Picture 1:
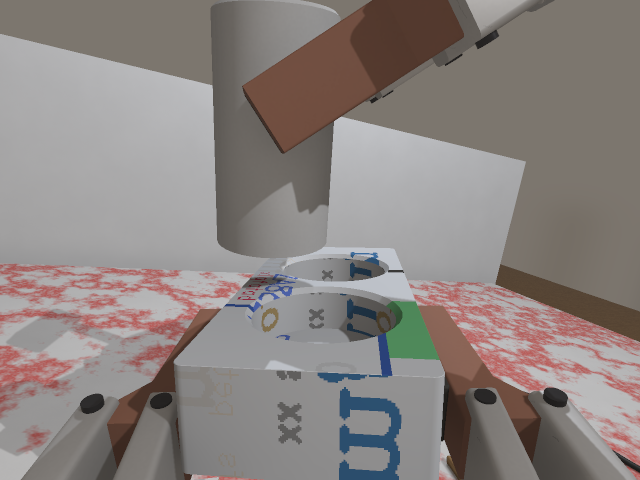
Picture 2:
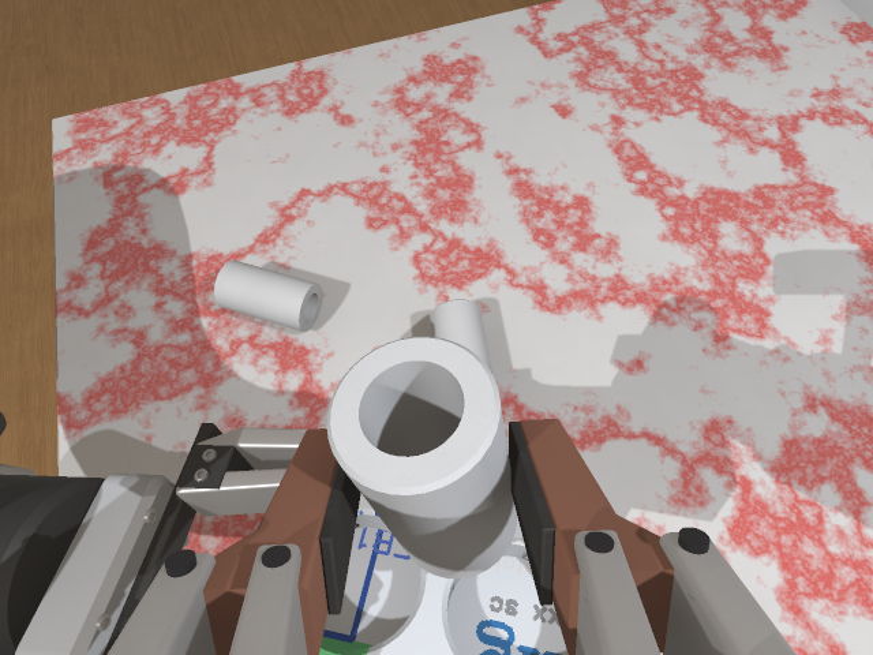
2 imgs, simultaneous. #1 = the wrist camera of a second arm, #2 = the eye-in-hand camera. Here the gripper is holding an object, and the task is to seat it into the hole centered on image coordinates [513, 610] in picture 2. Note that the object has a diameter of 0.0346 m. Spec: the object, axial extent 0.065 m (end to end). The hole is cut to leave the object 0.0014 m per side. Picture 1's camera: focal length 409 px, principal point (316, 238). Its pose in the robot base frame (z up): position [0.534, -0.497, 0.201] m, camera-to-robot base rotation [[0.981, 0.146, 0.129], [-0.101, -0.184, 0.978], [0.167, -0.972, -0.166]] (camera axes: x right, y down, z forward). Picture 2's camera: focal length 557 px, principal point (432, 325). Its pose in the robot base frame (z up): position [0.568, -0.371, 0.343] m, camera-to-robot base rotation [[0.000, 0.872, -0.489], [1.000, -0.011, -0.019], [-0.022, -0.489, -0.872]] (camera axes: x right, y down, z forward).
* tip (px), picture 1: (272, 238)
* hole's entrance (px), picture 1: (333, 265)
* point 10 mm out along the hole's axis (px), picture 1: (333, 239)
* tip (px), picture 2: (456, 514)
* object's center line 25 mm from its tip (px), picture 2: (442, 481)
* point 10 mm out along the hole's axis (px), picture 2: (517, 601)
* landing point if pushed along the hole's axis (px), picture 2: (455, 530)
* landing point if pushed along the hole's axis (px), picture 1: (273, 279)

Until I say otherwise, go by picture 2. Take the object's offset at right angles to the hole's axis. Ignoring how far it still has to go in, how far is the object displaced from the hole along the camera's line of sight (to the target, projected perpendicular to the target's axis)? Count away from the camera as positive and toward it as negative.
+18.0 mm

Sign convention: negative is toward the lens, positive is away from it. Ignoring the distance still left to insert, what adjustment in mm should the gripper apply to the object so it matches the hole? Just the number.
-18.0

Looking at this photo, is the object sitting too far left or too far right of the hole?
It's sitting too far left.

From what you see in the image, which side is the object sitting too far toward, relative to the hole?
The left

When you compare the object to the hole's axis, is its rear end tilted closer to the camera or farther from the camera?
closer

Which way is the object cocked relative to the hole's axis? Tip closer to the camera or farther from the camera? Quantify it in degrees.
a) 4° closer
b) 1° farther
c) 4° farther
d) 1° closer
c

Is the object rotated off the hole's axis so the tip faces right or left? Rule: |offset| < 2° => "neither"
right

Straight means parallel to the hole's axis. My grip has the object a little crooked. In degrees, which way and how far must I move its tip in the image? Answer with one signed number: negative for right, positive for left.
8°
